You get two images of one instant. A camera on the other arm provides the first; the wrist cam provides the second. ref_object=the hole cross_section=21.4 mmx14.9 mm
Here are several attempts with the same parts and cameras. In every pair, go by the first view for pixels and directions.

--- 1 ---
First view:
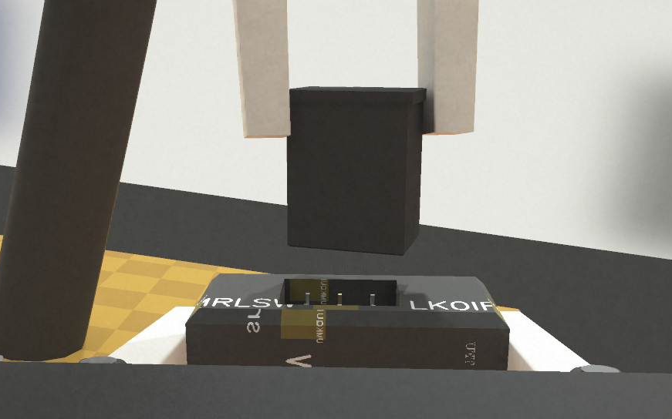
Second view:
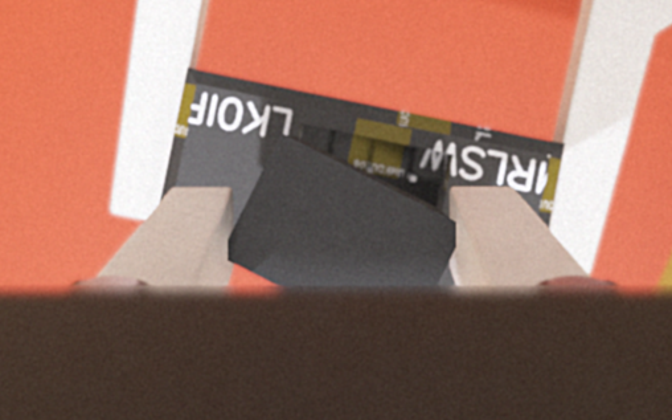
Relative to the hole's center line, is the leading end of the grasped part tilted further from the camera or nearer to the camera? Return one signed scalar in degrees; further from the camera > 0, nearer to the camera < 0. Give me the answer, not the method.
0

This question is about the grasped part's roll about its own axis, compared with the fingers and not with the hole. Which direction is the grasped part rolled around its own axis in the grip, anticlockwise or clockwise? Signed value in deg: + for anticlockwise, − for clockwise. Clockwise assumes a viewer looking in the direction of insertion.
-27

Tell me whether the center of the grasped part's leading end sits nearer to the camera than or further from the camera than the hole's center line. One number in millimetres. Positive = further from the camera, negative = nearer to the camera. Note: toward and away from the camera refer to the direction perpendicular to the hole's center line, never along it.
+4

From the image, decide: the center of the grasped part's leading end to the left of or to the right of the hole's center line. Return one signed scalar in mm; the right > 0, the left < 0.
+3

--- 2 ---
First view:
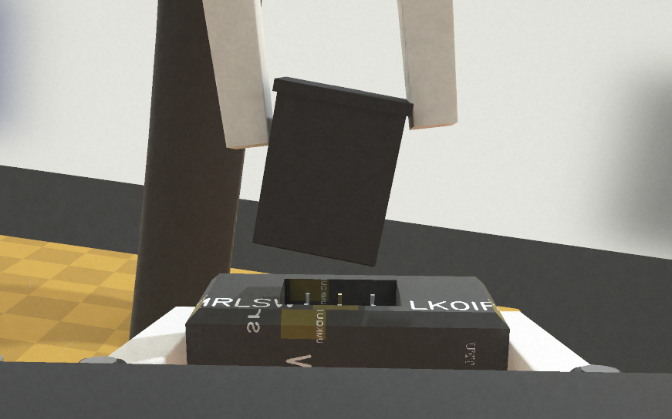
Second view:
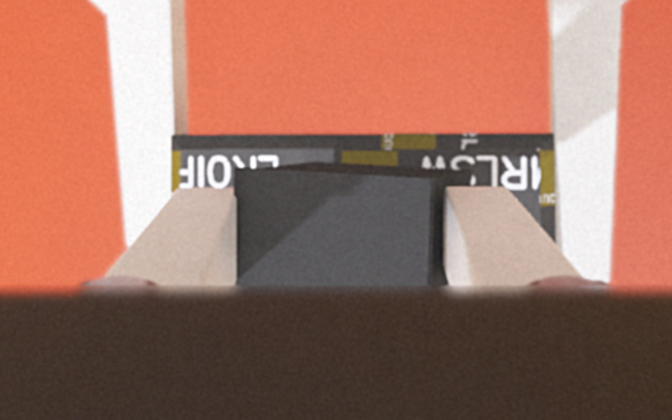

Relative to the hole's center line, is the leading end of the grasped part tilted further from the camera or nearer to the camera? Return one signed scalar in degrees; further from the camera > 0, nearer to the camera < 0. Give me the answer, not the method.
0

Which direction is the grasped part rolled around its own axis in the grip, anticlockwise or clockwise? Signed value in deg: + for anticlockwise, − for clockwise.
-3

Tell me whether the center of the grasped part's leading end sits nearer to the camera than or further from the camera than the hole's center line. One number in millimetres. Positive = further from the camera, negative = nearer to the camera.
-1

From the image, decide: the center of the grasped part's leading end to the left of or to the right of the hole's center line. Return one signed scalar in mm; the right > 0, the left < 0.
-4

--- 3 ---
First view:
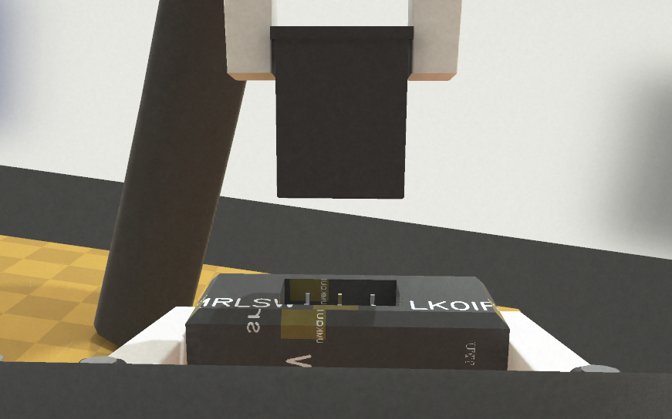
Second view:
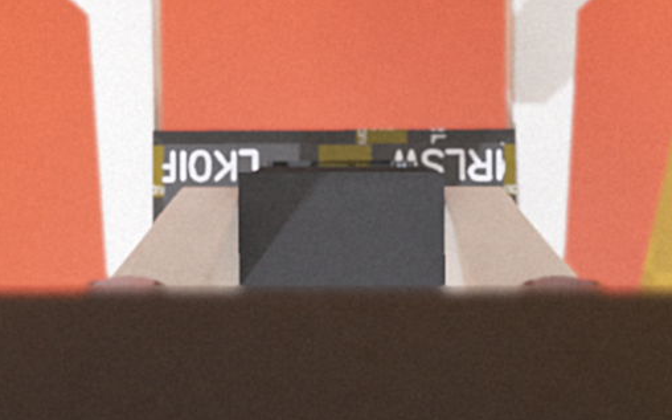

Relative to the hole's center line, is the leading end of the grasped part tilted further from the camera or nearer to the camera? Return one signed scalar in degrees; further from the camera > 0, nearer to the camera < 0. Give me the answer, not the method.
0

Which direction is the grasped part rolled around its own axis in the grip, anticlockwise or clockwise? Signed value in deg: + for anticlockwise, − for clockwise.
0

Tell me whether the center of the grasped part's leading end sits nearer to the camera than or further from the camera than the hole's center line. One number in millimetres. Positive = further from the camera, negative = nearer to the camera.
0

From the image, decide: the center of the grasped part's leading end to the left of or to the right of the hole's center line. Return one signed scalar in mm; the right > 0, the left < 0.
0

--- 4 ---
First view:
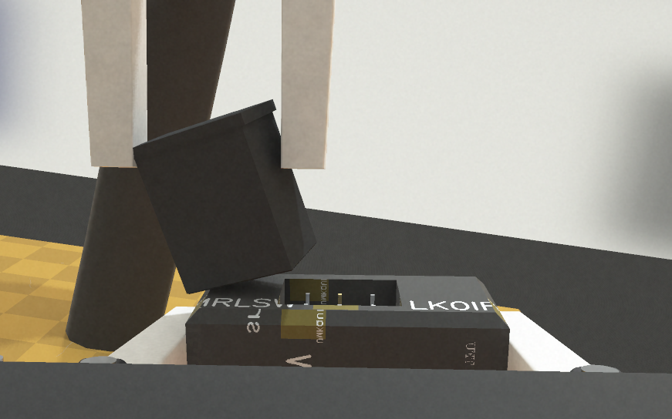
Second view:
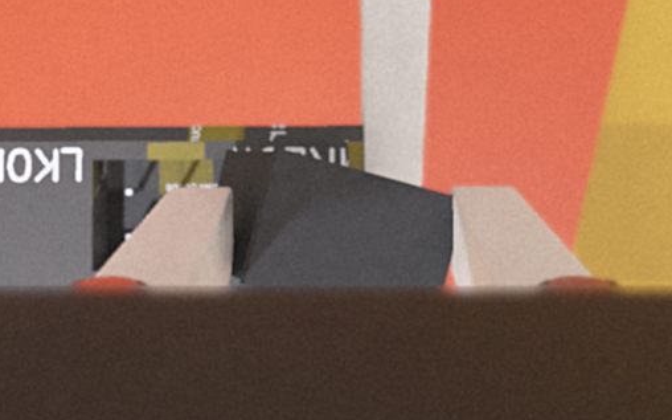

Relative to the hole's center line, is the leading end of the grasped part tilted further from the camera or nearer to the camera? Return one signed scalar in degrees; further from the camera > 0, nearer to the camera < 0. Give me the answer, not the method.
-1

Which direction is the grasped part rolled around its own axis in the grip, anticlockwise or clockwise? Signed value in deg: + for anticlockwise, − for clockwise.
-15

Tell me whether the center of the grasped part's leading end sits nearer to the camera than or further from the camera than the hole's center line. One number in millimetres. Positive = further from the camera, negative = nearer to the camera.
+2

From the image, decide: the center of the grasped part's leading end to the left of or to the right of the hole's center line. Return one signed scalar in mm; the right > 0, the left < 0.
-16

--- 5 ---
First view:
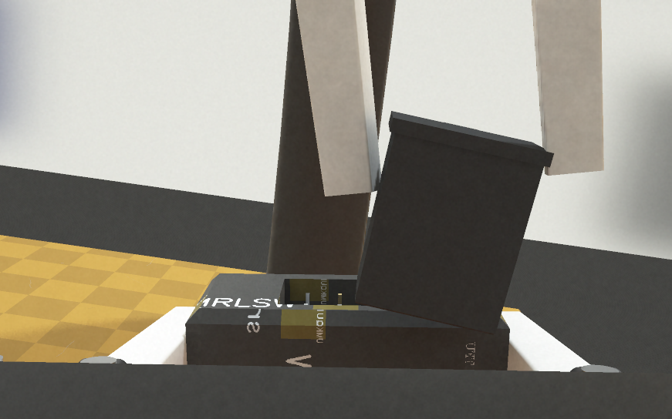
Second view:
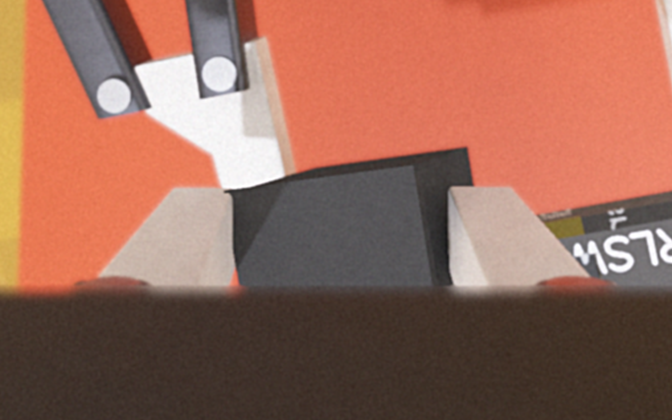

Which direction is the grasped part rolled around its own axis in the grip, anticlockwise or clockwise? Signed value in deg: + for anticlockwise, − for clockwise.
+9

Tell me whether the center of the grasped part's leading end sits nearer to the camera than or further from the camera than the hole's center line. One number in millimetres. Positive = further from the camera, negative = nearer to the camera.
-17

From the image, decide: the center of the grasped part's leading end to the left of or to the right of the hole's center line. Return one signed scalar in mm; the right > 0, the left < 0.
+14
